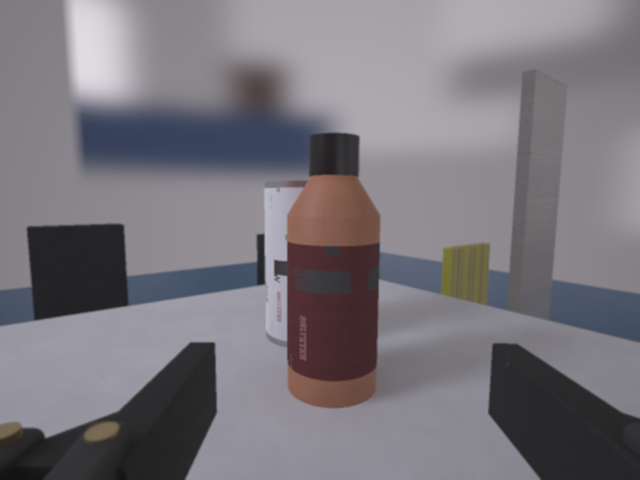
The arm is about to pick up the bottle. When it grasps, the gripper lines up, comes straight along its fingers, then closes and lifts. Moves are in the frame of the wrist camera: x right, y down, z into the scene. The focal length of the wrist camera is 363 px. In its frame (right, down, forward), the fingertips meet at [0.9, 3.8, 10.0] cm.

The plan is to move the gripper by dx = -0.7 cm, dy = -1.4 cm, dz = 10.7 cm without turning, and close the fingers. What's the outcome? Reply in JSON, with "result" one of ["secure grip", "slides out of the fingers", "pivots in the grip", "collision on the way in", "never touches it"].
{"result": "secure grip"}

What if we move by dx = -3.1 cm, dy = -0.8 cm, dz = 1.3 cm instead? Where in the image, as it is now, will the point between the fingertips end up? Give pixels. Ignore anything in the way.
[251, 336]

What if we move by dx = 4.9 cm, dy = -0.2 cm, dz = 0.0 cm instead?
[533, 371]
